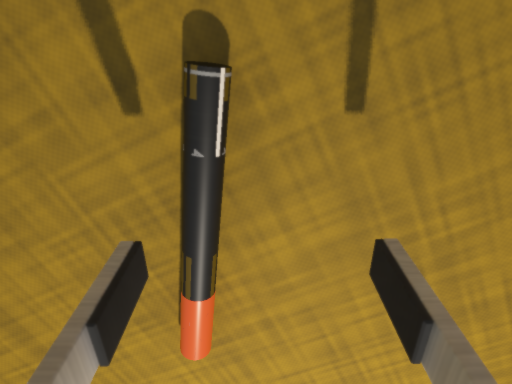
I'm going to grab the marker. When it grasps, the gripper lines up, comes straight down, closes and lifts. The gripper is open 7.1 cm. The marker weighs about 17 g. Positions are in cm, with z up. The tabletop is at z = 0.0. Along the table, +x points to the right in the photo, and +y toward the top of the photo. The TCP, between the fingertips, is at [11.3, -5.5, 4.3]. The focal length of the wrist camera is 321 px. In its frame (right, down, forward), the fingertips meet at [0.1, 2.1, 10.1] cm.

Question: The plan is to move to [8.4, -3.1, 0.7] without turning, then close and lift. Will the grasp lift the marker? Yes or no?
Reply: Yes
